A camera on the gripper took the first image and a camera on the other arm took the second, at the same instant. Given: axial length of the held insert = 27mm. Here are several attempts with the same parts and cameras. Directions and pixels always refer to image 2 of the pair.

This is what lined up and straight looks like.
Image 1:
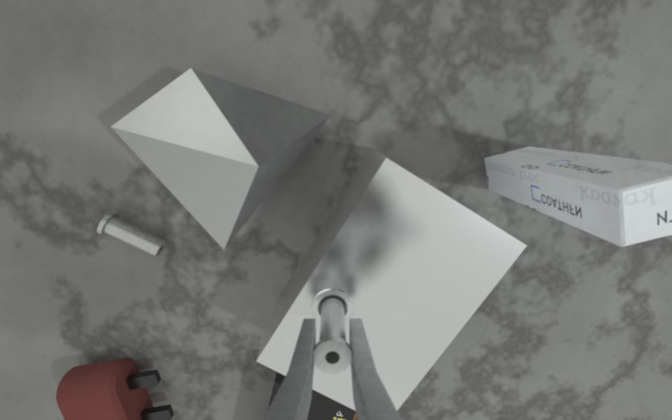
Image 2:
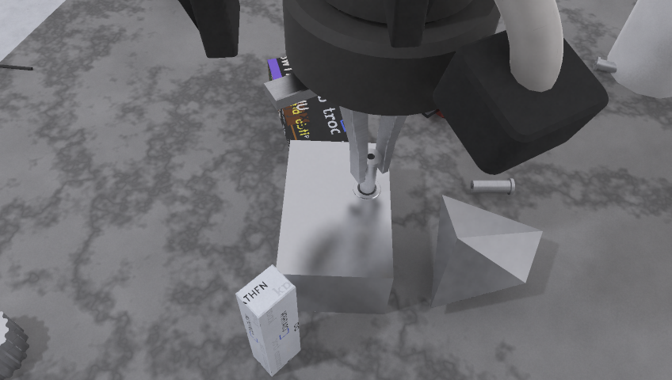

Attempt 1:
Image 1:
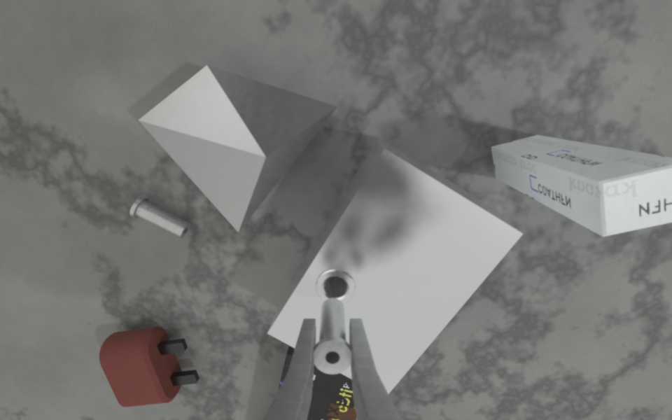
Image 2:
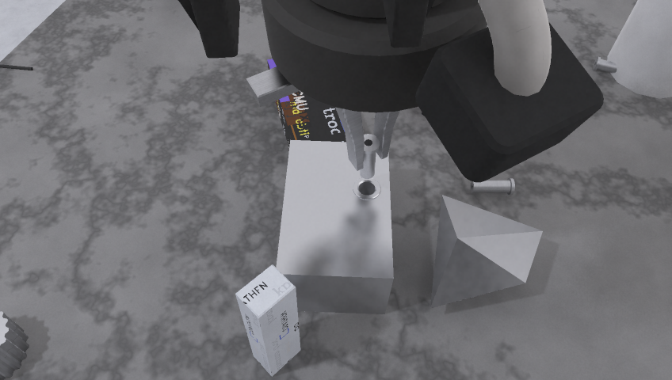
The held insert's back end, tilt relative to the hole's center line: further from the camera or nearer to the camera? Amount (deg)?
5° nearer
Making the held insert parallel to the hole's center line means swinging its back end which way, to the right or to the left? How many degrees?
2° right
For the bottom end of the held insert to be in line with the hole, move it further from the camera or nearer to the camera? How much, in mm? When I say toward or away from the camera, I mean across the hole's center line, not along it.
2 mm nearer
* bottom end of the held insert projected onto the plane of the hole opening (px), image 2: (365, 185)

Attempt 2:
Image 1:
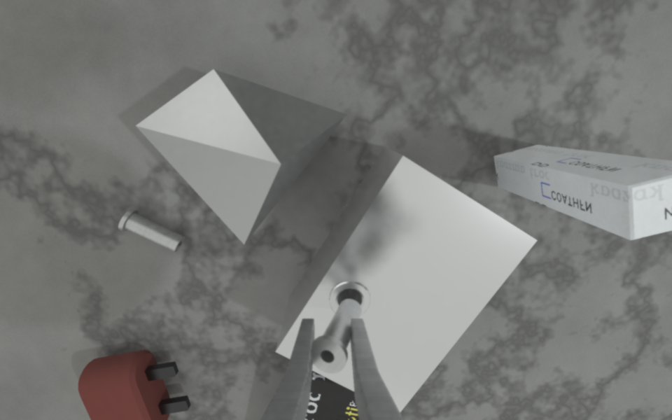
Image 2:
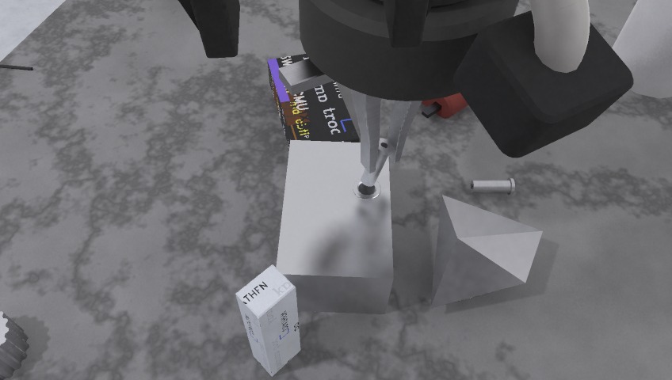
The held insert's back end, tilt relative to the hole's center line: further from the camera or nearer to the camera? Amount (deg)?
10° further
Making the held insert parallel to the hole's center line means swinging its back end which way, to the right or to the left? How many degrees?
14° left
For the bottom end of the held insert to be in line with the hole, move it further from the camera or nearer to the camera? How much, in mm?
0 mm
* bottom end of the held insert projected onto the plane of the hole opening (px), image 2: (366, 187)

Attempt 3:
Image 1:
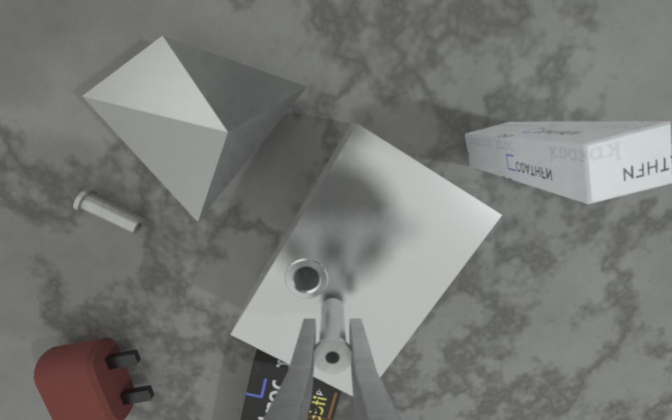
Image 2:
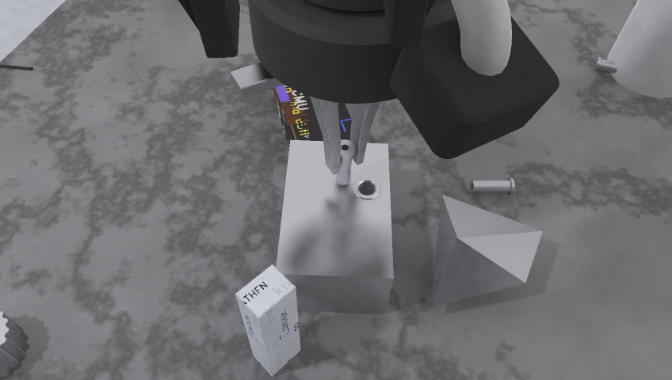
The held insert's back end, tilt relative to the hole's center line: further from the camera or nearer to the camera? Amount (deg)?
0°
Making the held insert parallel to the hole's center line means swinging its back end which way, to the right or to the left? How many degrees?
0°
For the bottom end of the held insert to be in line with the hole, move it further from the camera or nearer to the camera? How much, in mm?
3 mm nearer
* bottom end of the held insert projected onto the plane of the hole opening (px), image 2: (342, 180)

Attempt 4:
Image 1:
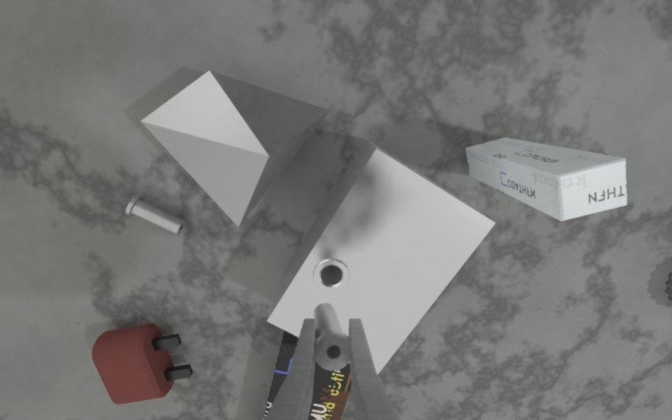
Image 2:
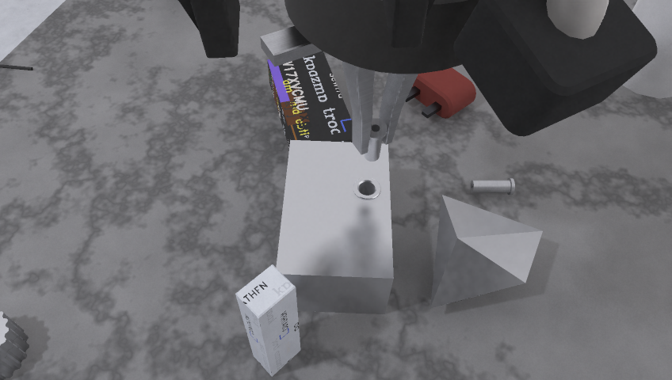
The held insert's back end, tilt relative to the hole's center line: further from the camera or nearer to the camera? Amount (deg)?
12° nearer
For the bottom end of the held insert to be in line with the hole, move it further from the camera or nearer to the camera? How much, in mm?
3 mm nearer
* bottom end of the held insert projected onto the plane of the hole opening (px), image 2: (368, 183)

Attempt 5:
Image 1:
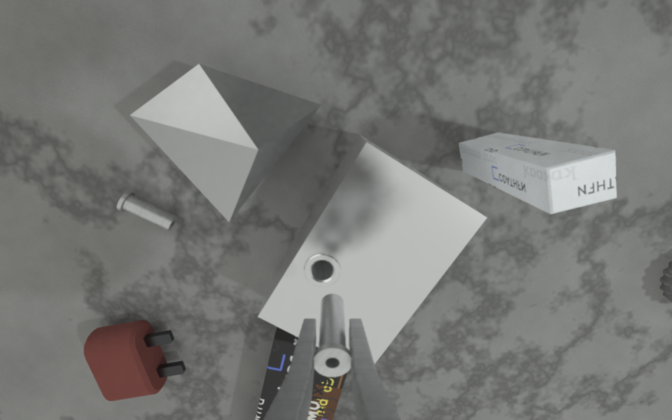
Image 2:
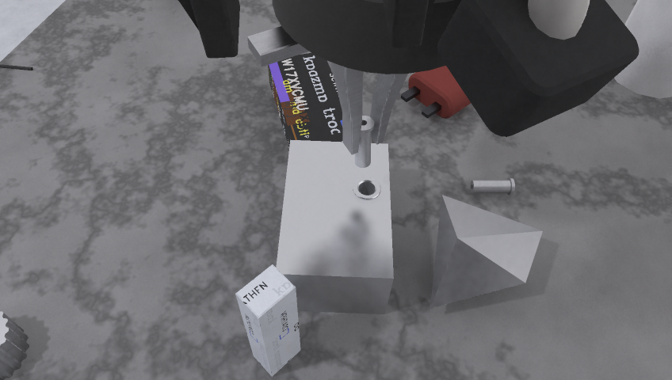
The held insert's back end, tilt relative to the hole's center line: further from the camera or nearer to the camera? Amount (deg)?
5° further
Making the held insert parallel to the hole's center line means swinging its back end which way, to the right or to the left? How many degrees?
4° right
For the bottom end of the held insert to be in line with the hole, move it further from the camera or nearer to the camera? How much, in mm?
2 mm further
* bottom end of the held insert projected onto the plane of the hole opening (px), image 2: (359, 189)
